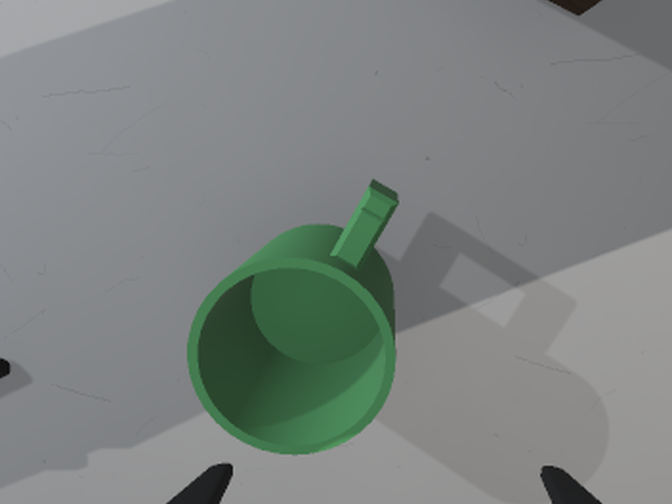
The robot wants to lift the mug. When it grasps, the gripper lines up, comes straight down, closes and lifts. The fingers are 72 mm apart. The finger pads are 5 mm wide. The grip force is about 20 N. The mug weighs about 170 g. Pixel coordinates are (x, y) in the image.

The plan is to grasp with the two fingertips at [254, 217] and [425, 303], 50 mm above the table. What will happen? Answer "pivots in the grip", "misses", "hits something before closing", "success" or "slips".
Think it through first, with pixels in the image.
Way in: clear.
The fingers overlap it by 26 mm from their tips.
Width at the pads: 11 mm
Once gripped, the pads press on it head-on.
Weight: about 170 g
Center of mass: [317, 306], 26 mm horizontally from the middle of where it's gripped
The pads can hold that.
Answer: success
